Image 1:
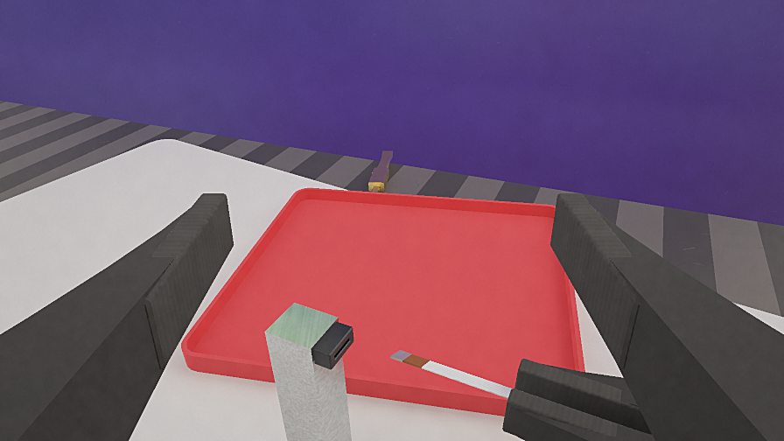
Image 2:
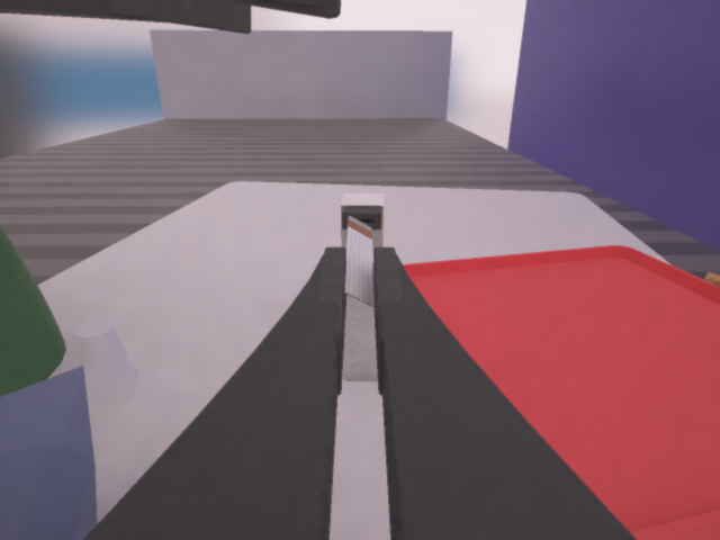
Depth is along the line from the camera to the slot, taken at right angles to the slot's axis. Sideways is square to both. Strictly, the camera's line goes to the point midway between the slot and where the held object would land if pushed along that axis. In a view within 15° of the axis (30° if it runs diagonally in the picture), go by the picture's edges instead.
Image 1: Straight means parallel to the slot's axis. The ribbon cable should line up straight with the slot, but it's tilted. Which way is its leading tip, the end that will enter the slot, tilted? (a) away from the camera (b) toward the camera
b
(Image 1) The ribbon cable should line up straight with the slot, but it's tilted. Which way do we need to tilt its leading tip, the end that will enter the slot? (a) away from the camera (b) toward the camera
a
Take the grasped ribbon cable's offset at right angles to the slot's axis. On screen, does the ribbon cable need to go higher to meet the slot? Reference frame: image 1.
No
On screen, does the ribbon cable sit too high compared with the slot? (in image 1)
Yes
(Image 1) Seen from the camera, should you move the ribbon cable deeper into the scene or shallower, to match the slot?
Deeper
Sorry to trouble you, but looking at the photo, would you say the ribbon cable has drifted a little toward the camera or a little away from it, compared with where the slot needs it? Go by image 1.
toward
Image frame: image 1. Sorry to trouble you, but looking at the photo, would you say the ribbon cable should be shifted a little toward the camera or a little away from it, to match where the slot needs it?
away
